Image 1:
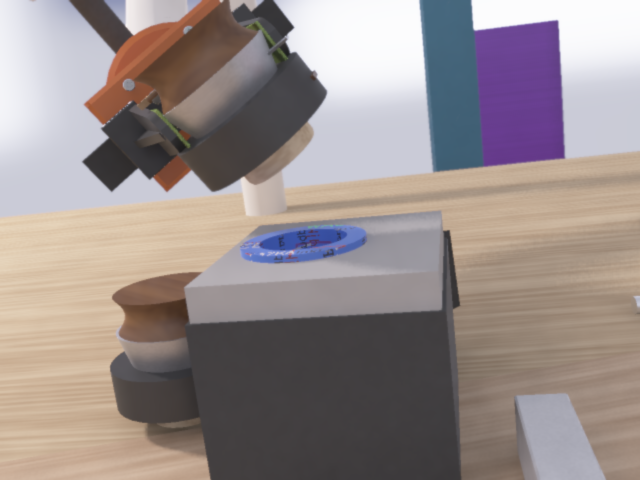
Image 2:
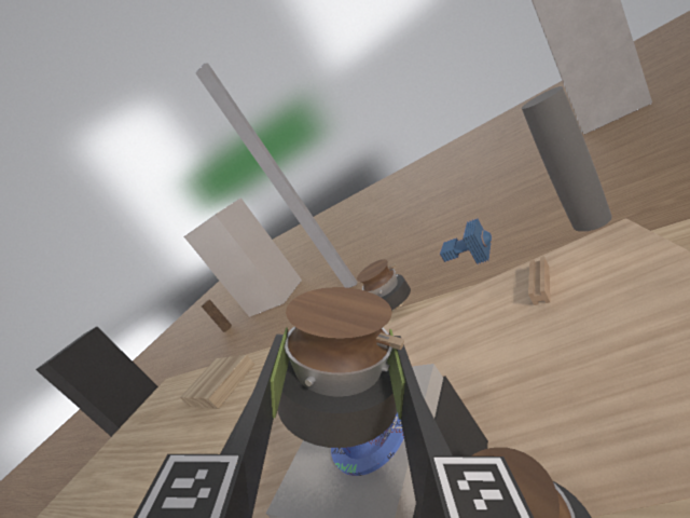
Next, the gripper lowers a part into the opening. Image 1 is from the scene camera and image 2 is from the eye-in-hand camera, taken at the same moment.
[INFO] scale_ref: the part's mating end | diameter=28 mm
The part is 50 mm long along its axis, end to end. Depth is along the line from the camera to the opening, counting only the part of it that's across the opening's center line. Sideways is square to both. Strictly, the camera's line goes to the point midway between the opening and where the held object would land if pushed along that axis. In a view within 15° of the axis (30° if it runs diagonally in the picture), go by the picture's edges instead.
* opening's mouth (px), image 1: [303, 239]
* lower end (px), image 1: [283, 157]
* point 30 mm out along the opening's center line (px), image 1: [291, 147]
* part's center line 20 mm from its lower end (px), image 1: [243, 111]
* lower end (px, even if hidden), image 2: [337, 412]
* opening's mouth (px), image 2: [366, 430]
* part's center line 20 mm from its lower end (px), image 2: [338, 373]
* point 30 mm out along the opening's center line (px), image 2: [332, 387]
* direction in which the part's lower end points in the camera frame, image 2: [-0.02, 0.94, 0.34]
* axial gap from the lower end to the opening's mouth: 26.0 mm
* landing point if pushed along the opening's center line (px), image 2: [368, 450]
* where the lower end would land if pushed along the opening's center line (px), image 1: [292, 233]
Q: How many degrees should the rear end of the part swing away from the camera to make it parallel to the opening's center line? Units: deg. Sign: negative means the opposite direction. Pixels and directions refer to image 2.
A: +17
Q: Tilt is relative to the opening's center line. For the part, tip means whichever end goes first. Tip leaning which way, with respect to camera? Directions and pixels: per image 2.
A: Away from the camera.
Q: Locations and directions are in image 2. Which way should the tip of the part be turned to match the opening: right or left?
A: Right
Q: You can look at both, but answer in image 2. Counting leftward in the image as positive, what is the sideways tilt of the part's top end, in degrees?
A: -30°
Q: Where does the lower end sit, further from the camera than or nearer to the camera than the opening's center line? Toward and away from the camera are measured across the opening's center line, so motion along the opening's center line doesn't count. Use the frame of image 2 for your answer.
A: nearer
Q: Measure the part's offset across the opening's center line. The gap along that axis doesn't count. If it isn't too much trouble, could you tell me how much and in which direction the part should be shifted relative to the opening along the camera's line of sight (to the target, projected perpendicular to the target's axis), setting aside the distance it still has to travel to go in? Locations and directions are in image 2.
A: 10.6 mm away from the camera
